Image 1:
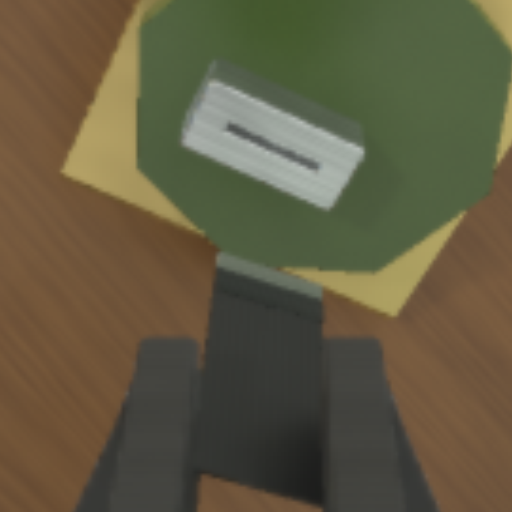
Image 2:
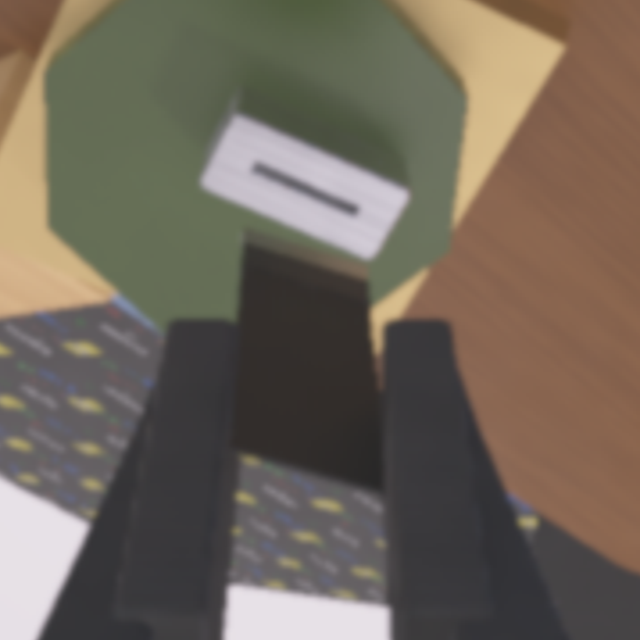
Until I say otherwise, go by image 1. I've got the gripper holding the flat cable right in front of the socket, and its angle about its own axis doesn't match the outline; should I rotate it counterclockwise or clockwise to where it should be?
Rotate it 6.5° clockwise.

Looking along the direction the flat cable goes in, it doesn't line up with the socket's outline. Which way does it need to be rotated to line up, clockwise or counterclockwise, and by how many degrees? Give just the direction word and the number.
clockwise 6.5

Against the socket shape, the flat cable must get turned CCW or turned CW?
CW

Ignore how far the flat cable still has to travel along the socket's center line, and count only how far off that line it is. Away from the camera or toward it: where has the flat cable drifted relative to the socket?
Away from it

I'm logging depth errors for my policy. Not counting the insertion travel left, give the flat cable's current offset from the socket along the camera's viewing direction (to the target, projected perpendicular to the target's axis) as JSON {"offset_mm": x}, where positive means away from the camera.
{"offset_mm": 6}

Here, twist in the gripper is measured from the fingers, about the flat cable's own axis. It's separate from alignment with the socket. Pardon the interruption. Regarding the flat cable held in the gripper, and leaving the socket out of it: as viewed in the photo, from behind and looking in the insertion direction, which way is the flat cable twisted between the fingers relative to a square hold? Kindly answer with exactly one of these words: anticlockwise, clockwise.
clockwise

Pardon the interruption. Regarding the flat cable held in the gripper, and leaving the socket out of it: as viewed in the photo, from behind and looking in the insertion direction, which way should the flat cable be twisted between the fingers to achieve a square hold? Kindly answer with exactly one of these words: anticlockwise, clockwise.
anticlockwise
